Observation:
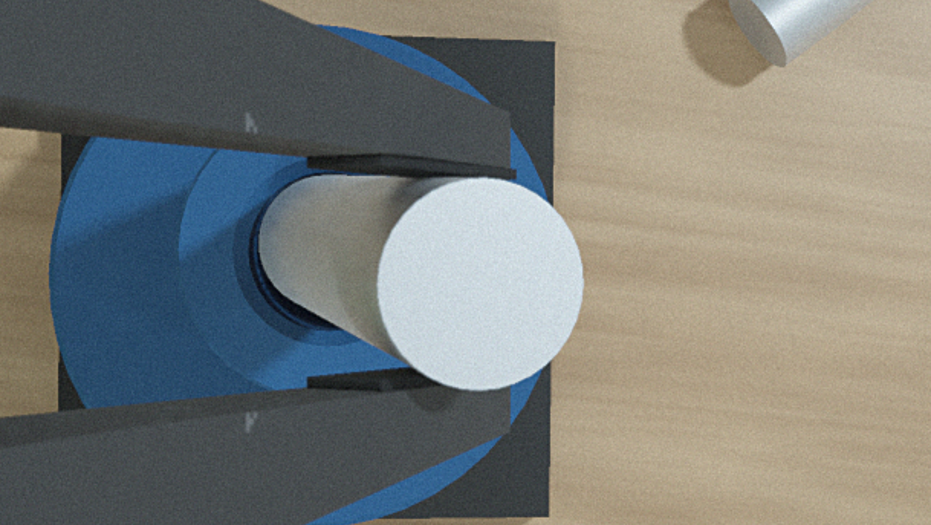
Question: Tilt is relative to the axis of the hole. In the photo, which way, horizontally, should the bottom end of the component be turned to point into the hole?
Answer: Right
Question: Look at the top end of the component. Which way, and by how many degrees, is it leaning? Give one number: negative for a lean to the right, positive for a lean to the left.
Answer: -9°
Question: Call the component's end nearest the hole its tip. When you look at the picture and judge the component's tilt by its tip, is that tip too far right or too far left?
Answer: The tip is too far left.
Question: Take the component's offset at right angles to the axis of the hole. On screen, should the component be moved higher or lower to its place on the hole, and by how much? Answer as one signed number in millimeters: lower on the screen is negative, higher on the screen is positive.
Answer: -1.0 mm
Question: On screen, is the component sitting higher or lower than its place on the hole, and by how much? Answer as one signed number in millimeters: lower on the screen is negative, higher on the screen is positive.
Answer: +1.0 mm
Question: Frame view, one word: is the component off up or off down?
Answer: up
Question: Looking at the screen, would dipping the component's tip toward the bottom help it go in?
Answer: Yes
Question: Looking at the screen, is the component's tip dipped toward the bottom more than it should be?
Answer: No
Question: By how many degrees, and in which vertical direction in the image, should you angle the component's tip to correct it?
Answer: 3° down
